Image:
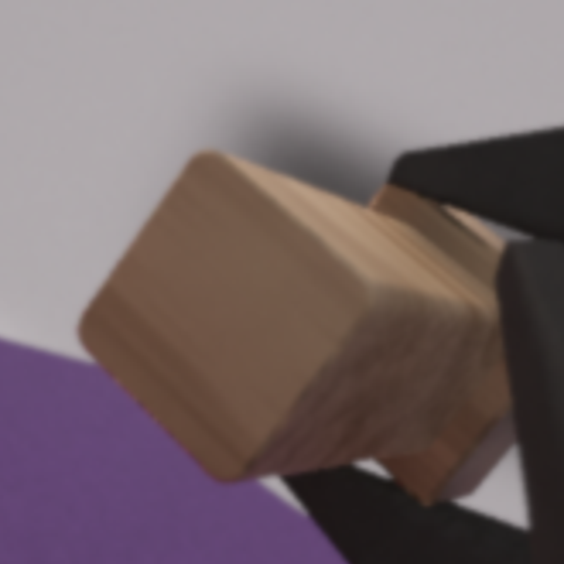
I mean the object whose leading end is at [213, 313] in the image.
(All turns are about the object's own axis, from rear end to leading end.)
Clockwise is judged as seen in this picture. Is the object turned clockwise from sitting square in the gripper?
yes
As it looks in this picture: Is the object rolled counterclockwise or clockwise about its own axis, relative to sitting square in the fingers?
clockwise
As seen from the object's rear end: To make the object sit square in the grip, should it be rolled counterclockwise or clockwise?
clockwise
